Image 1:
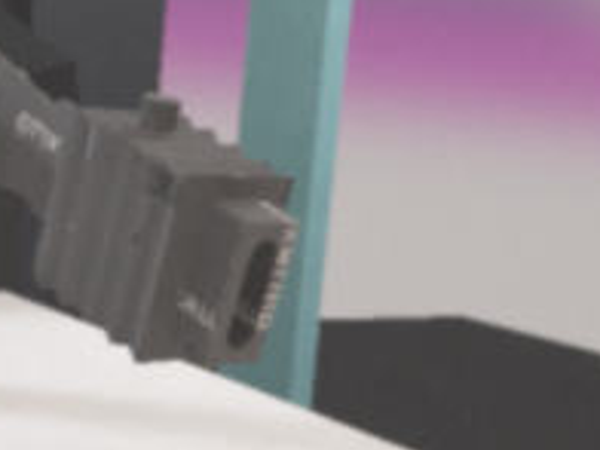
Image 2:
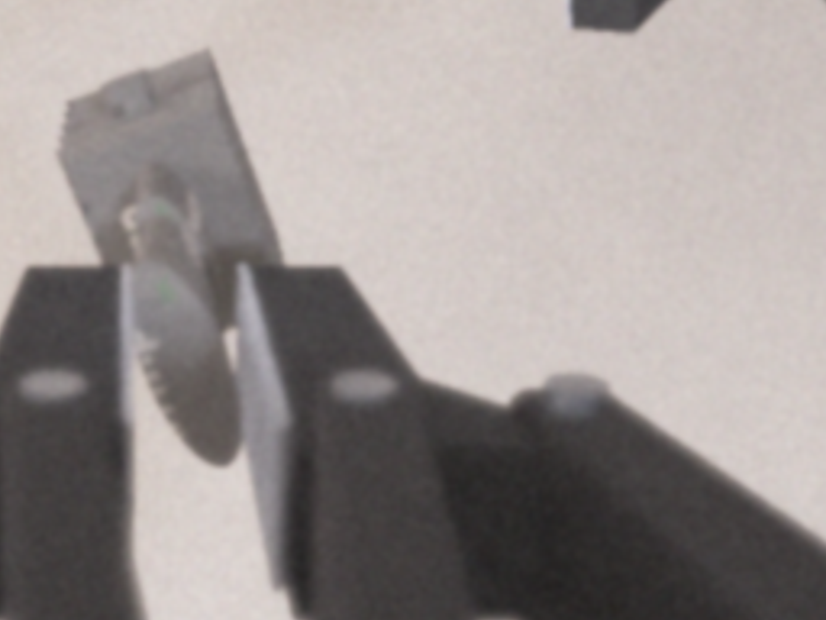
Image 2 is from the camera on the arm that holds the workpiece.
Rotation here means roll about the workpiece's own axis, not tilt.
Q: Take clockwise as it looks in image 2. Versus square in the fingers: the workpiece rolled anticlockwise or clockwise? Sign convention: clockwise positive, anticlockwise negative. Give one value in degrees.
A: -21
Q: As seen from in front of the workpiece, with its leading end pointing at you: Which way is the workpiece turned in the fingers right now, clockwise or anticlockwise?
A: Clockwise
